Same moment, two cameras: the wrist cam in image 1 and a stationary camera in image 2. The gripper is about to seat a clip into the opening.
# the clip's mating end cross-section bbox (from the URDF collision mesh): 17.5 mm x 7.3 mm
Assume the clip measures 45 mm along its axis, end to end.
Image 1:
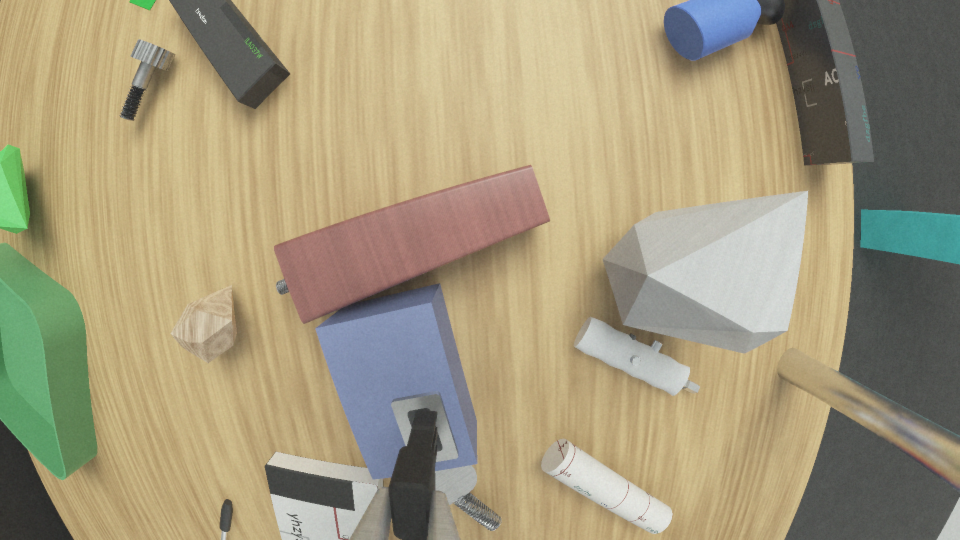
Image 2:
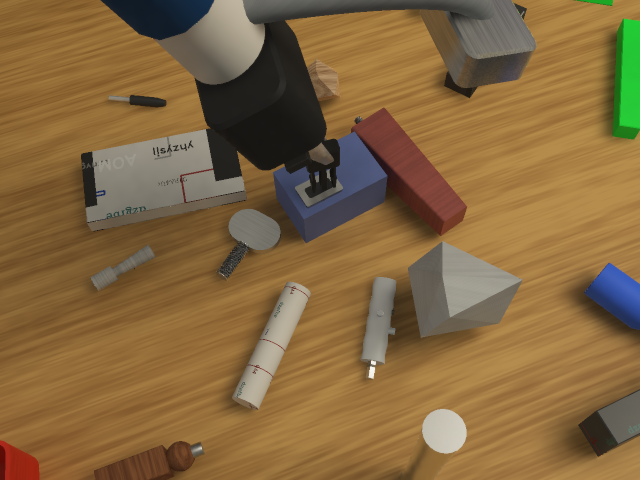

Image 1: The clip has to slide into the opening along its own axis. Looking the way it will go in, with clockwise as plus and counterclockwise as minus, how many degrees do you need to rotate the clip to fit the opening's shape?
-15°
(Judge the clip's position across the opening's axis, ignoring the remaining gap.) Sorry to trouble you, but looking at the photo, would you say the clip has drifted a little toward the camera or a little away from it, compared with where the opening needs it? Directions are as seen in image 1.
toward
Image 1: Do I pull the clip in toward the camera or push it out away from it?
Push it out away from the camera, 2.8 mm.
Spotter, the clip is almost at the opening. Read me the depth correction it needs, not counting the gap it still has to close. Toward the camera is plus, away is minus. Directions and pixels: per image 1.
-2.8 mm
